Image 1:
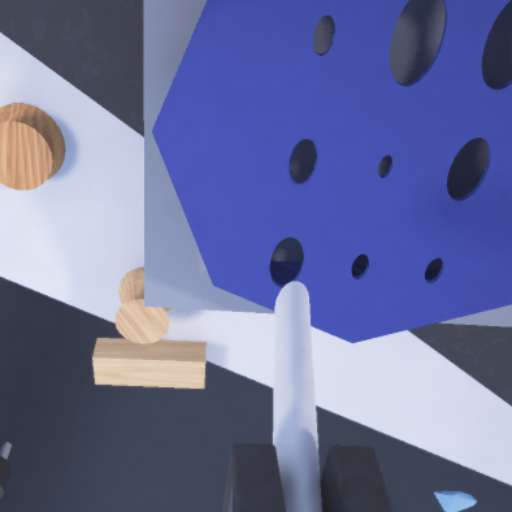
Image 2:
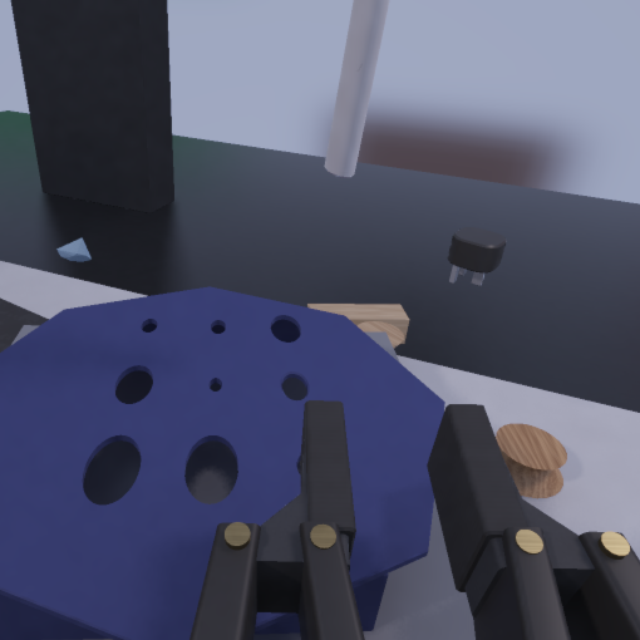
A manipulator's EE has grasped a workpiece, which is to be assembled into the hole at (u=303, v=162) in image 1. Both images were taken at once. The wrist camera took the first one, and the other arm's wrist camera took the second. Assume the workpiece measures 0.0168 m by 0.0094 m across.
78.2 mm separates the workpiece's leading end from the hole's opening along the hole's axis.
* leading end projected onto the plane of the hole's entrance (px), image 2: [314, 370]
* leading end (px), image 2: [339, 171]
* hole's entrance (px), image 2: [294, 385]
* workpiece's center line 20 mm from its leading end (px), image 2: [351, 104]
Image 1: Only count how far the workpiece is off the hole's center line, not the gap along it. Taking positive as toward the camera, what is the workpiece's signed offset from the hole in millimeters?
-6.8 mm
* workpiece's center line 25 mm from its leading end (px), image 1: [293, 360]
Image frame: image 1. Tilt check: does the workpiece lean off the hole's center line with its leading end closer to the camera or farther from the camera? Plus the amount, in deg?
1° farther
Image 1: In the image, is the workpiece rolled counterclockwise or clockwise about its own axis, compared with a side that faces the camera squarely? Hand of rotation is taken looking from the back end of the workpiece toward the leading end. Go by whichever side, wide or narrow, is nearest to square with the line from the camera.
clockwise
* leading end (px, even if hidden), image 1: [291, 305]
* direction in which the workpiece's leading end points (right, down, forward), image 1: [0.14, -0.64, 0.75]
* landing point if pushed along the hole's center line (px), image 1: [275, 187]
